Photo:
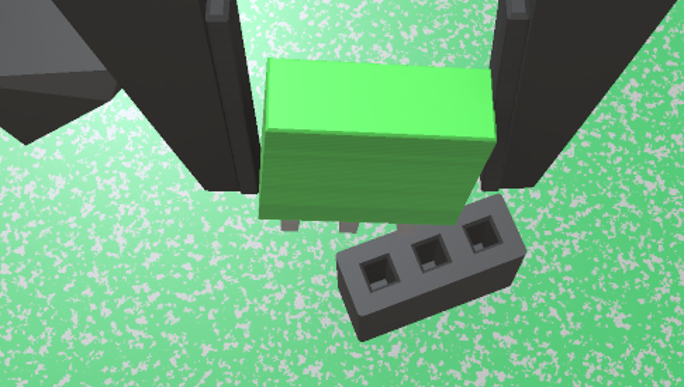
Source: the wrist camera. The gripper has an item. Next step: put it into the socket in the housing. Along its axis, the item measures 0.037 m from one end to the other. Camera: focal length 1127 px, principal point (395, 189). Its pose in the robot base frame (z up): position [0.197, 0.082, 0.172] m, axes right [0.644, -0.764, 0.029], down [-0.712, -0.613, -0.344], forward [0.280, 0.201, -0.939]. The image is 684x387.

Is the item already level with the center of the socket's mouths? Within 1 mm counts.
no
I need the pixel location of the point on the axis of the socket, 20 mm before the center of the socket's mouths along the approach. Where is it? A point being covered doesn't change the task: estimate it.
(440, 207)
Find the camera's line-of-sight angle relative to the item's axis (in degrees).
23 degrees
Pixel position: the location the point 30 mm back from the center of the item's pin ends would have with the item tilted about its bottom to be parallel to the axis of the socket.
(344, 141)
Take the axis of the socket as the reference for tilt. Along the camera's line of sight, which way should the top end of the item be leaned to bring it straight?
Toward the camera
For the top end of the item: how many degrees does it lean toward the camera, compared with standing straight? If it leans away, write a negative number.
-4°
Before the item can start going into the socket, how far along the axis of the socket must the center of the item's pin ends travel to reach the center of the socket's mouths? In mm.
7 mm
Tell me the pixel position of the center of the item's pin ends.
(347, 225)
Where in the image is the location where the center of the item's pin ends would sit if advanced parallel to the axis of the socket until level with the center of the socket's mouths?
(348, 241)
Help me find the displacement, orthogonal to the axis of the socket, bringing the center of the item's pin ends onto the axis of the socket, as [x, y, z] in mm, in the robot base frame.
[6.4, -10.3, 0.0]
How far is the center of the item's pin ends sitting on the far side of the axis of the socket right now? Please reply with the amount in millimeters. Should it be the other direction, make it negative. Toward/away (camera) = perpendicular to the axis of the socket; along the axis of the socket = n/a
1
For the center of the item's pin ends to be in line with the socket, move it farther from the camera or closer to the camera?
closer
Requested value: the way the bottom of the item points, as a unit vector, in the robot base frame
[-0.12, 0.04, -0.99]
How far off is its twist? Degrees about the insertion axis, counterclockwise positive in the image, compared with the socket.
-21
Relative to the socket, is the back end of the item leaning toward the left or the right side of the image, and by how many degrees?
Toward the right side, 6 degrees
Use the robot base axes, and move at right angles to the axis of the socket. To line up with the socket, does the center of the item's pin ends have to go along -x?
no
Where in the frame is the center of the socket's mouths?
(431, 253)
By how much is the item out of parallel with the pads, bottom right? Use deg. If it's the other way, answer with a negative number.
-7
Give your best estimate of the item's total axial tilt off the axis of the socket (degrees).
8 degrees
